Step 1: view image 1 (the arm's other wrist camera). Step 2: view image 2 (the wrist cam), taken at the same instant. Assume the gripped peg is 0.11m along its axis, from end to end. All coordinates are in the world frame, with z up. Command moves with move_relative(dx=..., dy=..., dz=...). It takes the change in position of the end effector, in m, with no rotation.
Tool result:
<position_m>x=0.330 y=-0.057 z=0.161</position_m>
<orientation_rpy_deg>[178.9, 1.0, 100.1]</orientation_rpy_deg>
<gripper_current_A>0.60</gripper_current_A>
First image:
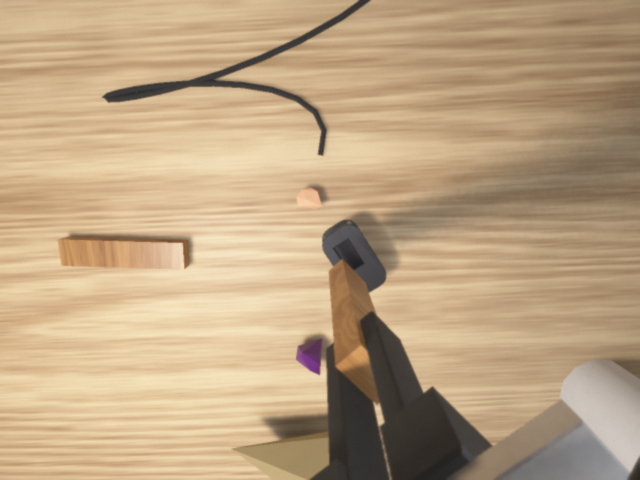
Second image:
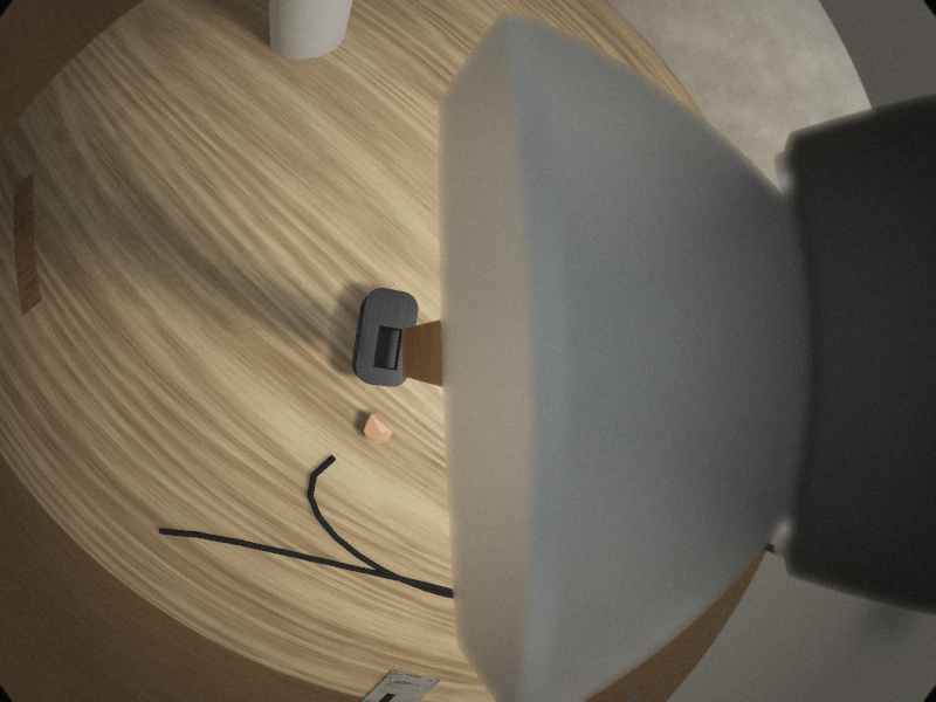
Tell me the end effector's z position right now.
0.161 m
